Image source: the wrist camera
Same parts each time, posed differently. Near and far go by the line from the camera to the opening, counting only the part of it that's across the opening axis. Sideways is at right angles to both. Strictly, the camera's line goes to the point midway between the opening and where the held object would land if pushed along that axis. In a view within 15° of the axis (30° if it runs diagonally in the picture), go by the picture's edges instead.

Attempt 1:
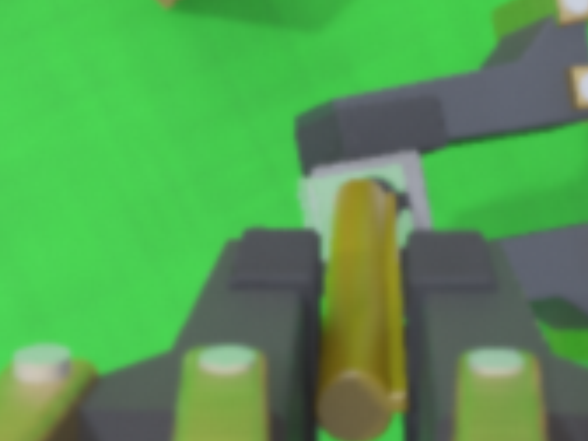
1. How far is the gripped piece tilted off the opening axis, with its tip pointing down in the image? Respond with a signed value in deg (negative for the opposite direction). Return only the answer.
-18
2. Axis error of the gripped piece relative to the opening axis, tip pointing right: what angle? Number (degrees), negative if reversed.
3
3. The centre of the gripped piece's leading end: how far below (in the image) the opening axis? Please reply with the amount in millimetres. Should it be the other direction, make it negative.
-0.1
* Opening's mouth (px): (373, 205)

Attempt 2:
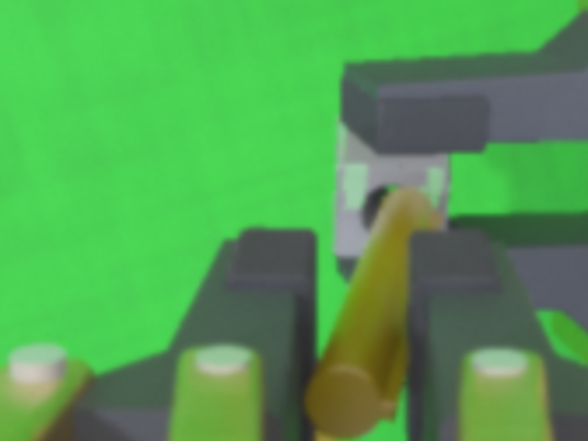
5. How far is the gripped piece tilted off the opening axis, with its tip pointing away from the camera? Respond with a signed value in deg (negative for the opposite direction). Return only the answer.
1
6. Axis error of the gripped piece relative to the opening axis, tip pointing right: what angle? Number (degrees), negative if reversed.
4
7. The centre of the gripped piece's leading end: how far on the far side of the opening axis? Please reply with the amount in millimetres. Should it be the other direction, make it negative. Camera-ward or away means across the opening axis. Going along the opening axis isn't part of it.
-0.6
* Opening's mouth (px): (391, 214)

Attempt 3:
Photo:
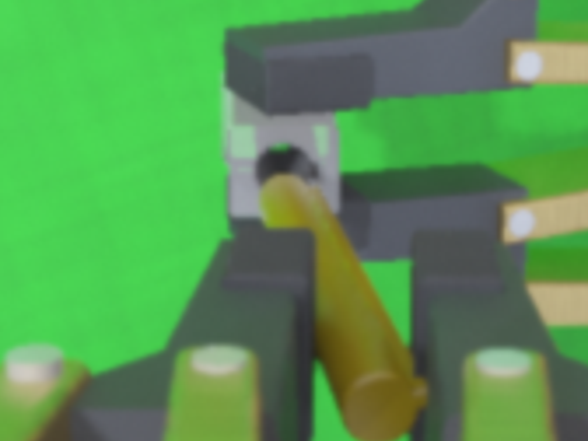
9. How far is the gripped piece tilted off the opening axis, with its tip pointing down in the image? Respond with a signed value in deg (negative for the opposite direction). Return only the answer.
0
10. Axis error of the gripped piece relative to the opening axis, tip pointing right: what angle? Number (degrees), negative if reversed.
-6
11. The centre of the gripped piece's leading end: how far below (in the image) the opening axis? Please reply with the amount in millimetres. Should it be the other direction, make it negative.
1.6
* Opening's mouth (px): (284, 172)

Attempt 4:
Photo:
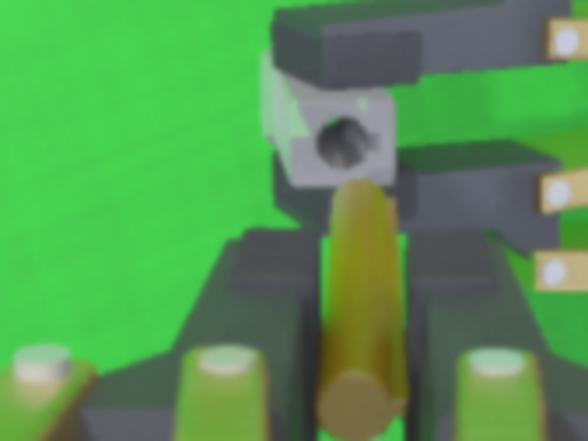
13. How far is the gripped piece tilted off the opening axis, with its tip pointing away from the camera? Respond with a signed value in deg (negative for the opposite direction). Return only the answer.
4
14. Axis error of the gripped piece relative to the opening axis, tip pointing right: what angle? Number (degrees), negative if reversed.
7
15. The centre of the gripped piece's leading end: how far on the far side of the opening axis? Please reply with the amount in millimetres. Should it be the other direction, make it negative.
3.9
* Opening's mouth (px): (343, 144)

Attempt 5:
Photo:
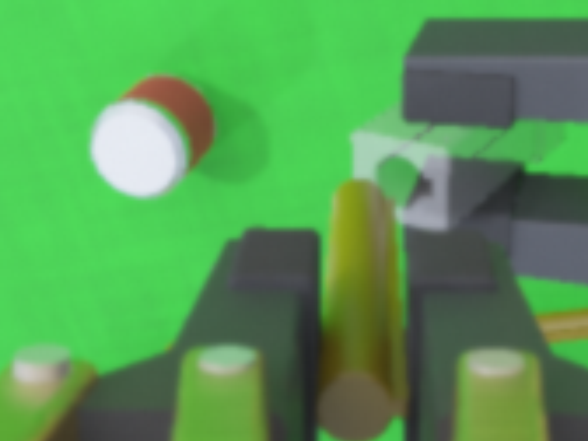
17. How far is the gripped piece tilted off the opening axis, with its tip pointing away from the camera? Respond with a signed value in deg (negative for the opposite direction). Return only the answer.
28
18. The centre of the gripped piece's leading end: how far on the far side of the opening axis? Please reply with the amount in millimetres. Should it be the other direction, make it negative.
-1.9
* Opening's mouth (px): (399, 182)

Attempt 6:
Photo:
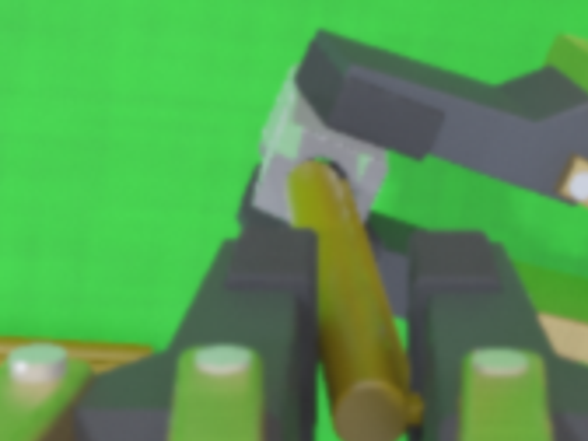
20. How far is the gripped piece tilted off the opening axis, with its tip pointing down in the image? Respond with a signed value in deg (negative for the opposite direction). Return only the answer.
-3
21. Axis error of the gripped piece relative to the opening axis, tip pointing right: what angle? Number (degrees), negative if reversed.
-7
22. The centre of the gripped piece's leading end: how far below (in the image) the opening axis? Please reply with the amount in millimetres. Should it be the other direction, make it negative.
-1.7
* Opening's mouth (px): (320, 186)

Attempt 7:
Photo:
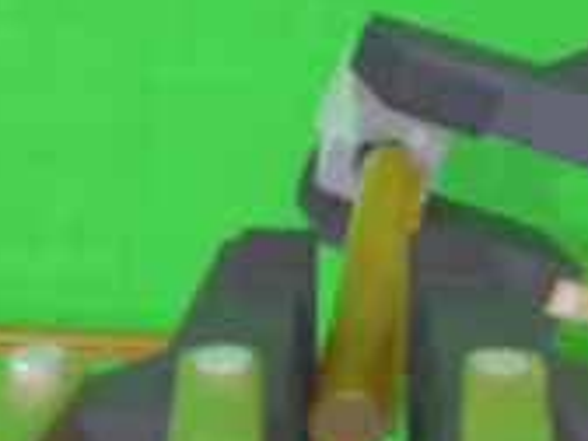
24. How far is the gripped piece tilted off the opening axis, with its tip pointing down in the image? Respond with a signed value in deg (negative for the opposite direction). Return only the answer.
-5
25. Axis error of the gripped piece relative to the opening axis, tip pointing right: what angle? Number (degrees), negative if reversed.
4
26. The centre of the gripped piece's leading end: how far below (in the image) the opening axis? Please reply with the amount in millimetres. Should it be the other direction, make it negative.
-2.2
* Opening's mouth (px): (382, 164)

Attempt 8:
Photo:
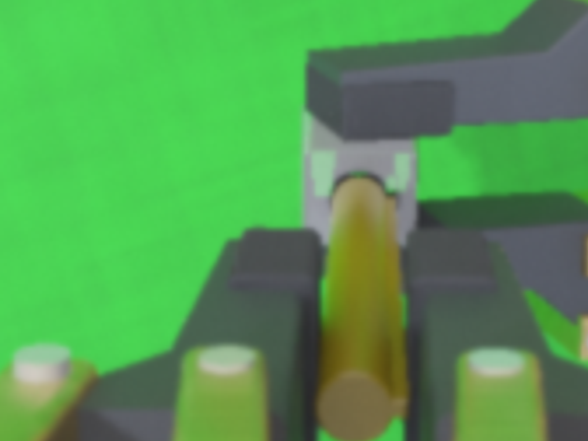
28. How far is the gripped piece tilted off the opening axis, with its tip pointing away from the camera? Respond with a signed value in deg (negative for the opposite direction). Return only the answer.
0
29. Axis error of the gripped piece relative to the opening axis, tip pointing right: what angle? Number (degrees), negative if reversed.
0
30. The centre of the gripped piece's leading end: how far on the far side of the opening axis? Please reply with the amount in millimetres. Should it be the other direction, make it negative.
0.0
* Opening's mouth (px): (359, 200)
